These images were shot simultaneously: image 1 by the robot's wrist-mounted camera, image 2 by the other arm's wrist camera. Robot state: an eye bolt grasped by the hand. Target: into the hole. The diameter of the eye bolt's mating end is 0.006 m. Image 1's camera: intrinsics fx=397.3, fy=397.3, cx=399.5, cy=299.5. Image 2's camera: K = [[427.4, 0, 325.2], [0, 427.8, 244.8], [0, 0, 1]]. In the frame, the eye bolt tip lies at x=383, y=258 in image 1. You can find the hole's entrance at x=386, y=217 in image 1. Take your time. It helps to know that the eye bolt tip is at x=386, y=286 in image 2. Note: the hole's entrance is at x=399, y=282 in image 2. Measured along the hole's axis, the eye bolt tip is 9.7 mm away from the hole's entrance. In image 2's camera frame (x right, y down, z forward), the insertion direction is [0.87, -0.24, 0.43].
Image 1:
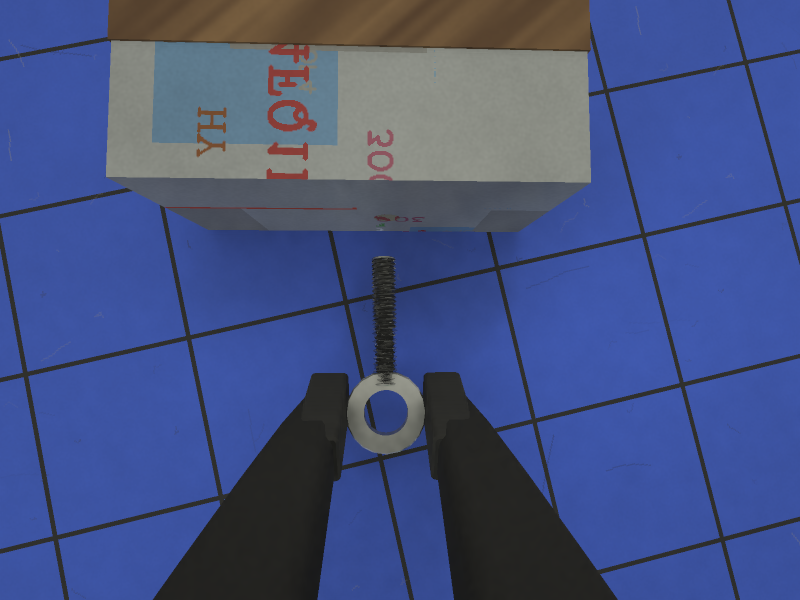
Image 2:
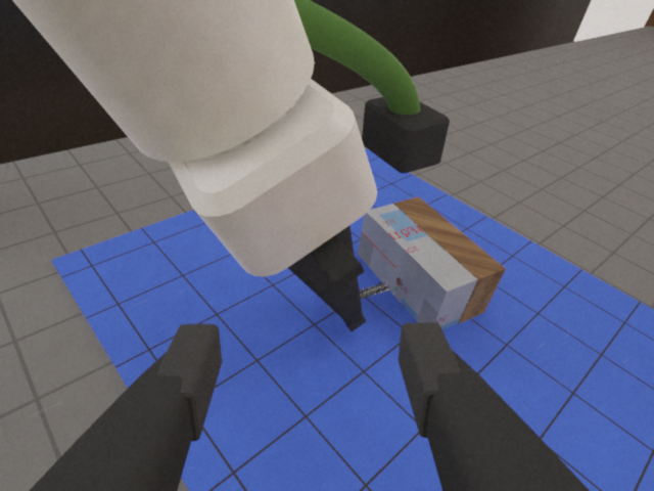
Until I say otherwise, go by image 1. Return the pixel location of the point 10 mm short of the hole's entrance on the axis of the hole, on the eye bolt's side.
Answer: x=386, y=259

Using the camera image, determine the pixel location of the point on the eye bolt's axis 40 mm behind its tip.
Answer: x=386, y=429

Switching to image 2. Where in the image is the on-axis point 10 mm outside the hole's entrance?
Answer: x=387, y=286

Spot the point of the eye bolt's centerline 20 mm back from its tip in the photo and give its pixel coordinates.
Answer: x=361, y=294

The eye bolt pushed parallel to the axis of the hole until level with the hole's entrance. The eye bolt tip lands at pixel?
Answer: x=398, y=282

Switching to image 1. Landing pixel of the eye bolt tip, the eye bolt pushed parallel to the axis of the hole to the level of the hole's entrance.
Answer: x=383, y=218

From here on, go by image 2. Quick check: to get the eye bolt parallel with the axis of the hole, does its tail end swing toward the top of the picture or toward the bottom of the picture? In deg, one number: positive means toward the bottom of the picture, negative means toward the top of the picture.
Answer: 2

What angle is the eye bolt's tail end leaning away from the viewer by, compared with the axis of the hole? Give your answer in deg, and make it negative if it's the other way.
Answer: -4

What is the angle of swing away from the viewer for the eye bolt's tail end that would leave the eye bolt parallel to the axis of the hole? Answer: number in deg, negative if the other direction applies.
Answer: 4

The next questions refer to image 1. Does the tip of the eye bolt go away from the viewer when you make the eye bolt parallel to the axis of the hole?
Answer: No

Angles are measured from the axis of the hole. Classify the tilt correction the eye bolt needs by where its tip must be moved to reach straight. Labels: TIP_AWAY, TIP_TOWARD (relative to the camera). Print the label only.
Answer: TIP_TOWARD
